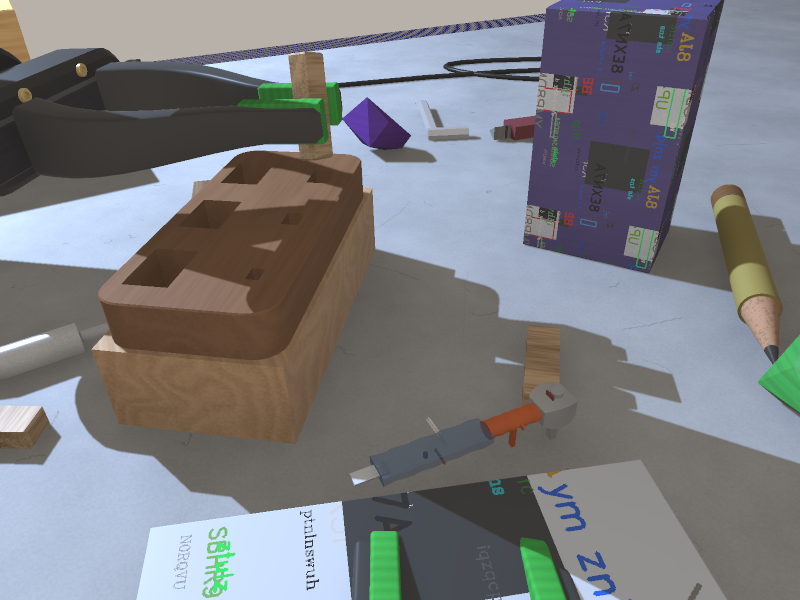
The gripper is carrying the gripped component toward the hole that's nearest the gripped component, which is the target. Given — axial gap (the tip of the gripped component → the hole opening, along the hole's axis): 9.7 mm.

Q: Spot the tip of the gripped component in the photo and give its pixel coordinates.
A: x=317, y=159
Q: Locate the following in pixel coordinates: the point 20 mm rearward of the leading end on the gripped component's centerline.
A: x=310, y=100
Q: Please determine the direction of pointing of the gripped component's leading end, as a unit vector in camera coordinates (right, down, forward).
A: [0.07, 0.95, 0.30]
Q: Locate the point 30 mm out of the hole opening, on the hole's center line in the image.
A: x=313, y=96
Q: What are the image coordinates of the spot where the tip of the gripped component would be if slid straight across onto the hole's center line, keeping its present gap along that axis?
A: x=319, y=151
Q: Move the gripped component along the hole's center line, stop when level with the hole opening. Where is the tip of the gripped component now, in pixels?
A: x=319, y=184
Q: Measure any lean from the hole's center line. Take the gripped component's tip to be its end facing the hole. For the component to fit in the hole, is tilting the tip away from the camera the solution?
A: Yes
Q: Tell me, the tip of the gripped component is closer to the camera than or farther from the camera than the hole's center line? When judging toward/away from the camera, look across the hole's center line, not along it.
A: Closer
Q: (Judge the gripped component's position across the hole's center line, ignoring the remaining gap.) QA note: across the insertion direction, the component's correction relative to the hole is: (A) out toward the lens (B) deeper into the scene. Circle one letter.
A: B
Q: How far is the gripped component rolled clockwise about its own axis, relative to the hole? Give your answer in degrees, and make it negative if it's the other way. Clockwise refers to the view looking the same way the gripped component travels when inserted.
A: 16.9
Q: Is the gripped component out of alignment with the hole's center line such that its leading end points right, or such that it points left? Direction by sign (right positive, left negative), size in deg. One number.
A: 0.6
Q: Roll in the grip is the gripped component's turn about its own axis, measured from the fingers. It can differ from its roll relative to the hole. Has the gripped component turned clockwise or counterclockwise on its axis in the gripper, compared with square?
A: Clockwise
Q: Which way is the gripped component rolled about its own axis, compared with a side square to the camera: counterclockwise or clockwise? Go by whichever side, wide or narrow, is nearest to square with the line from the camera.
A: Clockwise
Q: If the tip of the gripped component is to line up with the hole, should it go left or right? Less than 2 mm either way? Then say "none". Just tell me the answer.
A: none
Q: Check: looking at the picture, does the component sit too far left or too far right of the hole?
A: Too far left
